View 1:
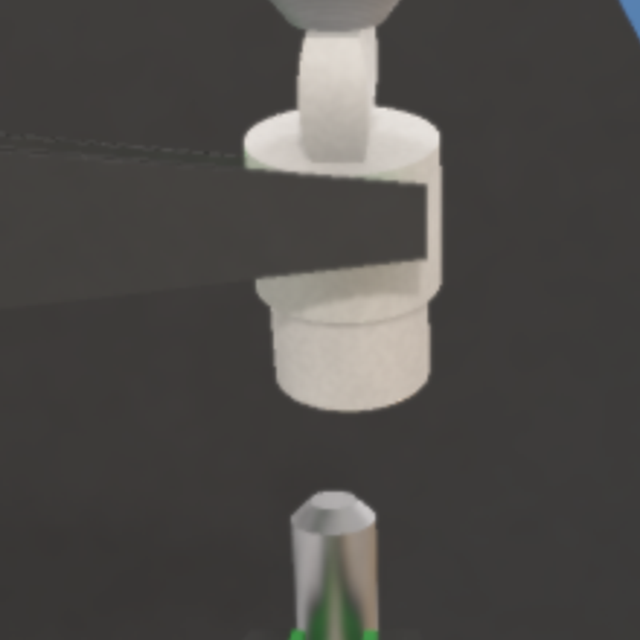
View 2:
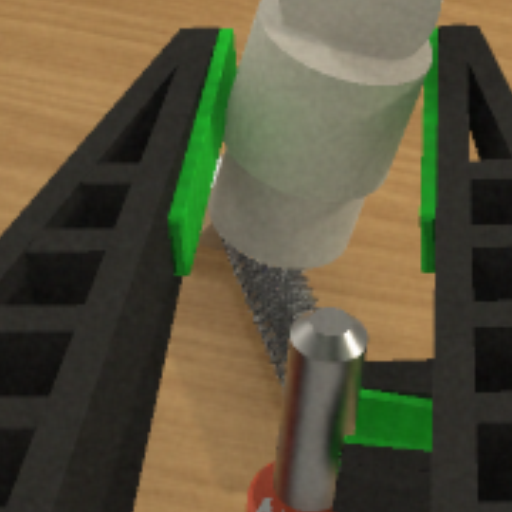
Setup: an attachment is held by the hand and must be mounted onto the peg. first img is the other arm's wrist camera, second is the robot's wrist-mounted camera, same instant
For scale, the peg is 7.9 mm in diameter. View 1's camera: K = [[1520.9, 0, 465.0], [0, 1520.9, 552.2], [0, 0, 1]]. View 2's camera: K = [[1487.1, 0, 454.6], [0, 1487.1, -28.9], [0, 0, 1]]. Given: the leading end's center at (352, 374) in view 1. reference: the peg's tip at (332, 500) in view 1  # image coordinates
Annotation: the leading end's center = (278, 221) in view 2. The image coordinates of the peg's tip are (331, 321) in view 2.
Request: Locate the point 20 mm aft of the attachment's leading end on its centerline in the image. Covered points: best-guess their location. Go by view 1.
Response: (343, 171)

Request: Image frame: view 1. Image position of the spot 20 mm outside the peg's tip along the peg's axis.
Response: (324, 289)

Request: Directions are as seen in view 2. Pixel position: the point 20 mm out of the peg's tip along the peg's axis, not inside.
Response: (352, 158)

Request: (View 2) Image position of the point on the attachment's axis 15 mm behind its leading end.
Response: (322, 99)

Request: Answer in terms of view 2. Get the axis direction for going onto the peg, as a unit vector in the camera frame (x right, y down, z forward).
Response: [-0.14, 0.88, 0.46]

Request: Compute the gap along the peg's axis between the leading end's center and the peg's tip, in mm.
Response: 10.1

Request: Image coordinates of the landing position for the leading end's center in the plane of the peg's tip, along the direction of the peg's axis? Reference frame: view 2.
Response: (270, 301)

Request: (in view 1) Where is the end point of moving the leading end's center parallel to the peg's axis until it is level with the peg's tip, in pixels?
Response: (356, 474)

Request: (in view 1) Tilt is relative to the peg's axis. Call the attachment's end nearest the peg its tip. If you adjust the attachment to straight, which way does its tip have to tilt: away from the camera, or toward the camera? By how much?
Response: Toward the camera, 10.8 degrees

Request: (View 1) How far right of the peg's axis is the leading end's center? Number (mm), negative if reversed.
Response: 2.3

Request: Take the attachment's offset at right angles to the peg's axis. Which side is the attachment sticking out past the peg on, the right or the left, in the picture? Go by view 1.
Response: right

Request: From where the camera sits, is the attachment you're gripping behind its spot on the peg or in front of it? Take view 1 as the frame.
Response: Behind

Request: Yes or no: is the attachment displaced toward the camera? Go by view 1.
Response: No
